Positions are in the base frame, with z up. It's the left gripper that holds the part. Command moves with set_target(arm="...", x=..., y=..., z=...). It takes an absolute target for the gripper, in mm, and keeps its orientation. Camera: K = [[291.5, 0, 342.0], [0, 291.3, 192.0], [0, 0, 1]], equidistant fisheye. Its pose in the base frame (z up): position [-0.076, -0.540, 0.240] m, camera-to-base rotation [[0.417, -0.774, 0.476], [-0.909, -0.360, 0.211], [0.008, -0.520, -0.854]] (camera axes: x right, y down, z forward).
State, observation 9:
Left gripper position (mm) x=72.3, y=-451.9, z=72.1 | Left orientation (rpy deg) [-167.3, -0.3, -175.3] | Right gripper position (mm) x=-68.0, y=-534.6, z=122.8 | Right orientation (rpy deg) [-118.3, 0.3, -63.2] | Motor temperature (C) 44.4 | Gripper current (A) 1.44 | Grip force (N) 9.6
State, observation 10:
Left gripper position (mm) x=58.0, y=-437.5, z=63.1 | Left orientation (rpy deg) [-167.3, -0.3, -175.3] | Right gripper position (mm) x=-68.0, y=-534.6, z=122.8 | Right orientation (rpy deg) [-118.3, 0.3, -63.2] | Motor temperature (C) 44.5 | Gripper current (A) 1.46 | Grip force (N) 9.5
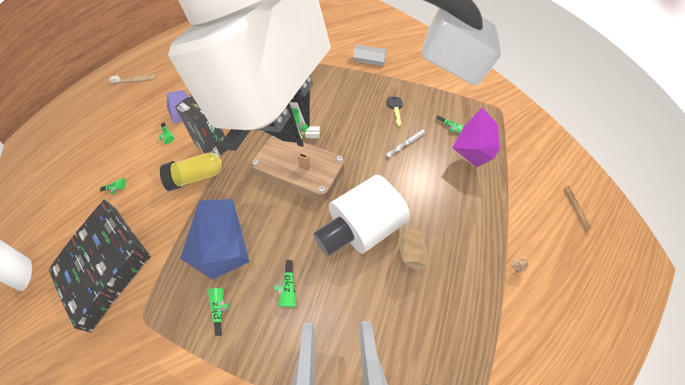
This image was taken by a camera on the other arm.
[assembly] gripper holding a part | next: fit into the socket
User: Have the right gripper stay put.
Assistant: set_target(arm="right", x=-68.0, y=-534.6, z=122.8)

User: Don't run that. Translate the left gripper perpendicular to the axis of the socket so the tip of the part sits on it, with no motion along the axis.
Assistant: set_target(arm="left", x=58.2, y=-438.1, z=63.1)
